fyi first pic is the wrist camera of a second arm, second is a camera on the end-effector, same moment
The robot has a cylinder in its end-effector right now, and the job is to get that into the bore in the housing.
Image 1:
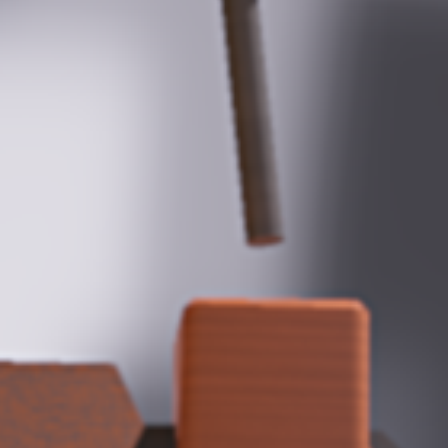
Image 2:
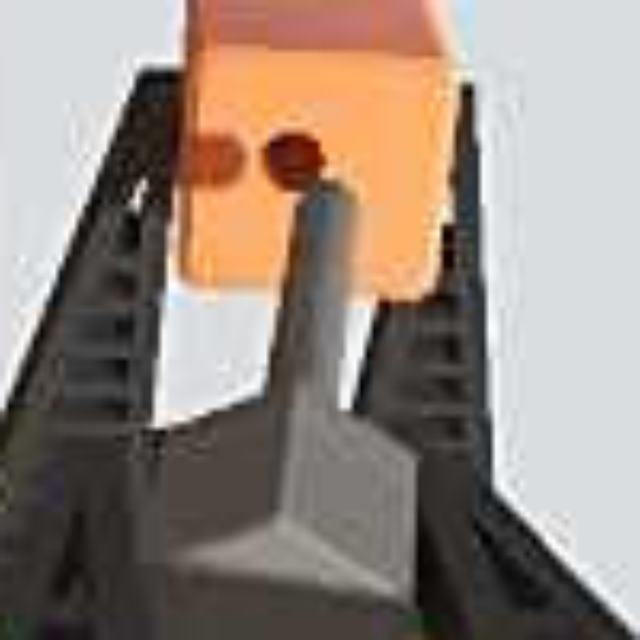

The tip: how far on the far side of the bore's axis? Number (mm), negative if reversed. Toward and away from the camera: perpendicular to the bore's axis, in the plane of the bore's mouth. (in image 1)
0

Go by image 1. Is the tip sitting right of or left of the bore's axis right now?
Right

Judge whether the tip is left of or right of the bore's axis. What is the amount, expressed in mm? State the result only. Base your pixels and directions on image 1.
3 mm right

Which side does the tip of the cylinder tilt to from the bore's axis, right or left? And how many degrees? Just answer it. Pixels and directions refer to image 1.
6 degrees right

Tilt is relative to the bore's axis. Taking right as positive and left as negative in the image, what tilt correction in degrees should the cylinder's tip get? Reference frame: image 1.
-6°

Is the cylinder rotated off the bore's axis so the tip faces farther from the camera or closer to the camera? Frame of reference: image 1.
Farther

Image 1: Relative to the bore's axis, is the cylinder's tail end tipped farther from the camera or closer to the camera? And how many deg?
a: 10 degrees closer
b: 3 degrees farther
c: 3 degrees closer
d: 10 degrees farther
c
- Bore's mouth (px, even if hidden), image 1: (247, 323)
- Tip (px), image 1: (264, 241)
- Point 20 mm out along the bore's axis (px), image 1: (248, 194)
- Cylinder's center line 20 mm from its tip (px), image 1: (251, 114)
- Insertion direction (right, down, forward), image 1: [-0.03, 0.98, -0.18]
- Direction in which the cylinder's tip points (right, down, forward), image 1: [0.08, 0.99, -0.13]
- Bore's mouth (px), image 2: (291, 162)
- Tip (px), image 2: (327, 209)
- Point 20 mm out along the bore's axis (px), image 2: (303, 238)
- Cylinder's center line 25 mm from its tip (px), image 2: (310, 327)
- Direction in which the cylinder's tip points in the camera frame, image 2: [0.17, -0.45, 0.87]
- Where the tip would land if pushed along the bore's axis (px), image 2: (318, 162)
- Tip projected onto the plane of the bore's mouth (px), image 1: (264, 324)

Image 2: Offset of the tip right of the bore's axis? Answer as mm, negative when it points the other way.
3

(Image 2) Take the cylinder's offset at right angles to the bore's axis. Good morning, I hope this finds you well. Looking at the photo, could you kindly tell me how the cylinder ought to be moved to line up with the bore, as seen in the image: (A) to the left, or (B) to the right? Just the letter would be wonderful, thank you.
A

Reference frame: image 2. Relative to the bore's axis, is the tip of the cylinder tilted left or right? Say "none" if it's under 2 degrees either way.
Right
